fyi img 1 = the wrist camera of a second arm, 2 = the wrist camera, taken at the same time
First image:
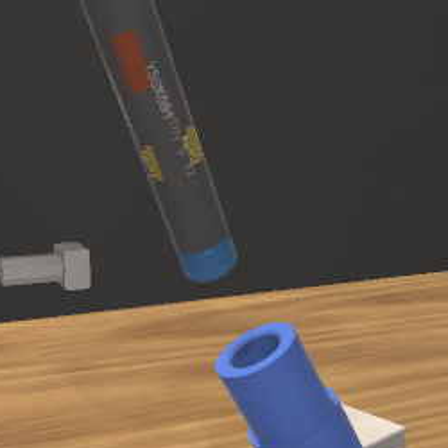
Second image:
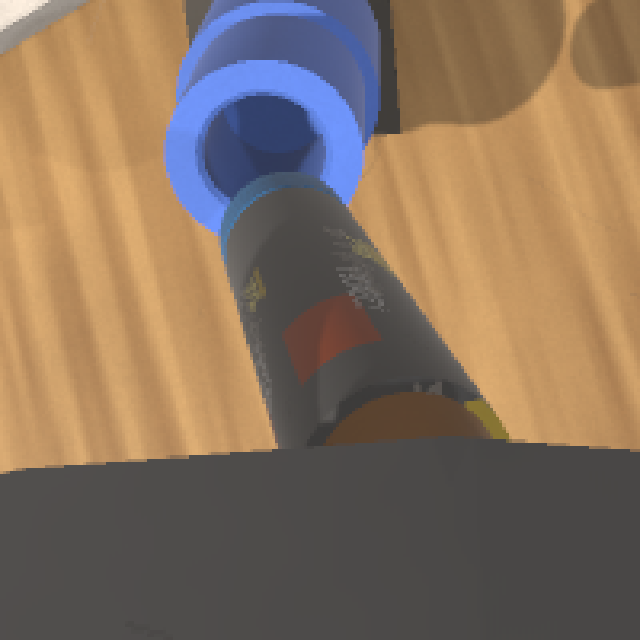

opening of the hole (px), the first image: (254, 349)
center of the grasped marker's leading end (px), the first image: (212, 268)
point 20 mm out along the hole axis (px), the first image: (223, 293)
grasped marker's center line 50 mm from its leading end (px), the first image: (146, 84)
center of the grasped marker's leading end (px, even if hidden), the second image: (285, 234)
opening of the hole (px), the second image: (264, 155)
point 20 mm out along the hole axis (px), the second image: (250, 208)
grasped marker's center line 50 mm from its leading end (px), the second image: (355, 378)
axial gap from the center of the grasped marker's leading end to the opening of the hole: 29.6 mm
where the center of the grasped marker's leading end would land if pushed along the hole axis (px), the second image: (299, 151)
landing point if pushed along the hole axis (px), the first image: (259, 354)
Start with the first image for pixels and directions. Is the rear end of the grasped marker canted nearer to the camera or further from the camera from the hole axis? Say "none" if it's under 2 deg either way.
nearer
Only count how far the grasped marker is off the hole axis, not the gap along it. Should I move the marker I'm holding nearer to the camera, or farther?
I should move it farther.
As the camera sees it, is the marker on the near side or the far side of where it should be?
the near side
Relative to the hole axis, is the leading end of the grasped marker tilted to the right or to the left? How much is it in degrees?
left, 8 deg
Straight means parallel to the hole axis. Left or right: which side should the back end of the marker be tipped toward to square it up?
Left
